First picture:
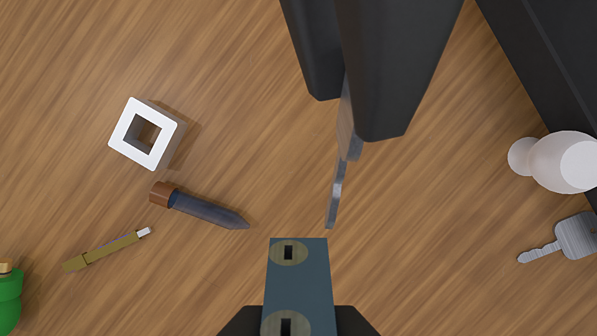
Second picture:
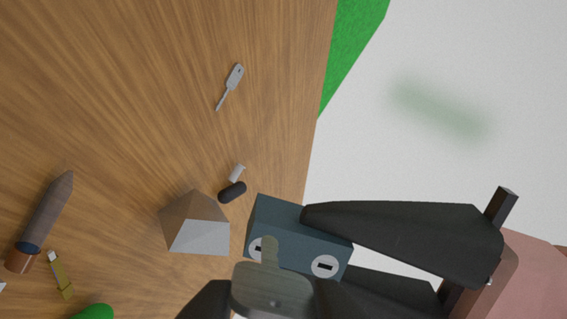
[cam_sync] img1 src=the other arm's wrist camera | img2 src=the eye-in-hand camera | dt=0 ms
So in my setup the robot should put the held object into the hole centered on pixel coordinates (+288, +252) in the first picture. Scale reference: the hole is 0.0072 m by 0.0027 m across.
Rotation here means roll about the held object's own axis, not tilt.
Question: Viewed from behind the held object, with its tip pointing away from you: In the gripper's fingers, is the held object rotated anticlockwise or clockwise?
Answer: Clockwise
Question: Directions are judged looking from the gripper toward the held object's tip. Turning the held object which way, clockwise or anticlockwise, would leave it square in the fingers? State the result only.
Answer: Anticlockwise
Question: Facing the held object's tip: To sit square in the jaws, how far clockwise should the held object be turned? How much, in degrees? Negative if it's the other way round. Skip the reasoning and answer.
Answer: +17
